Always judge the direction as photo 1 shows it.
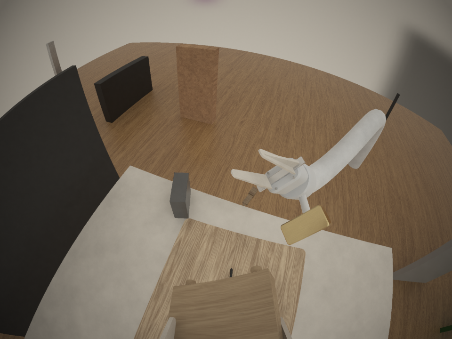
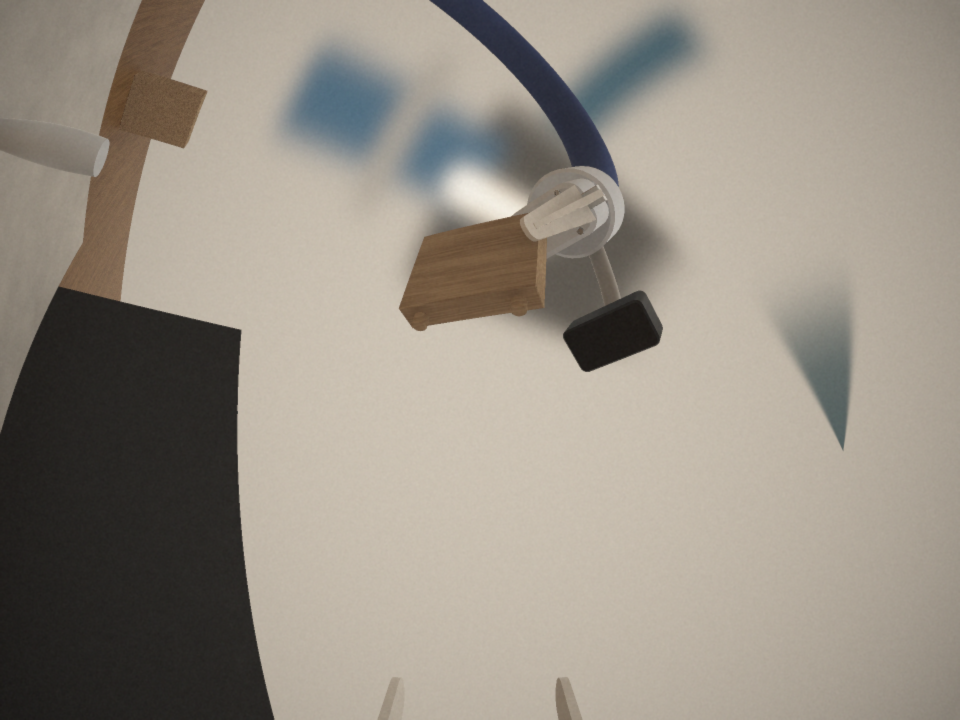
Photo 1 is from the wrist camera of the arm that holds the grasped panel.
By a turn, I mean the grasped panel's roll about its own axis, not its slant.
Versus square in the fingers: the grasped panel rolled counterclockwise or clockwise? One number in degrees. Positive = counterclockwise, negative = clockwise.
24
